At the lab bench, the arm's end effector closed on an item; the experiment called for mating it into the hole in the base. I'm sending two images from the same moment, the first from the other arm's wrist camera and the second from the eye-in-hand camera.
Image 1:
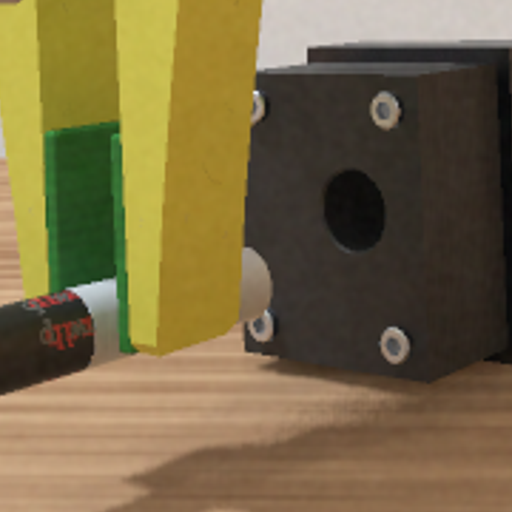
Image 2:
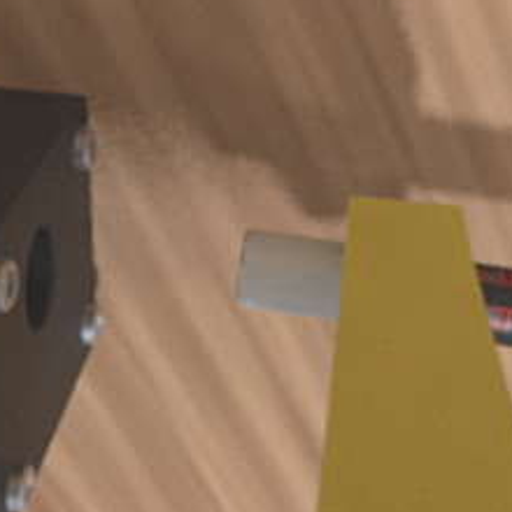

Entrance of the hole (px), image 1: (352,211)
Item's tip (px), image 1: (249,282)
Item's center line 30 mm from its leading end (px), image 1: (69,331)
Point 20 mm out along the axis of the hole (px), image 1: (264,234)
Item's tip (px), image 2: (240,266)
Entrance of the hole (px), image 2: (42,277)
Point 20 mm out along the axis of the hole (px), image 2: (203,290)
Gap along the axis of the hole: 24 mm
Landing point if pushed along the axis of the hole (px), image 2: (55,250)
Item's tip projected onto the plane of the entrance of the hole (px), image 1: (355,250)
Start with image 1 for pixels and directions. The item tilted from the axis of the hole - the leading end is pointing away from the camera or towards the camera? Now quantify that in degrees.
Towards, 4°
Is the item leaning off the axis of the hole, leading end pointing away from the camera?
No
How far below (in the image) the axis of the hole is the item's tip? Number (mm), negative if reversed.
6
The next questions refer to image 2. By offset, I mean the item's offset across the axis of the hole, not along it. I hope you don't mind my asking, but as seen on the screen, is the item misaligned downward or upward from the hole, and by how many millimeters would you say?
Upward, 3 mm
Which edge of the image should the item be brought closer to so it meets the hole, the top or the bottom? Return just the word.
bottom
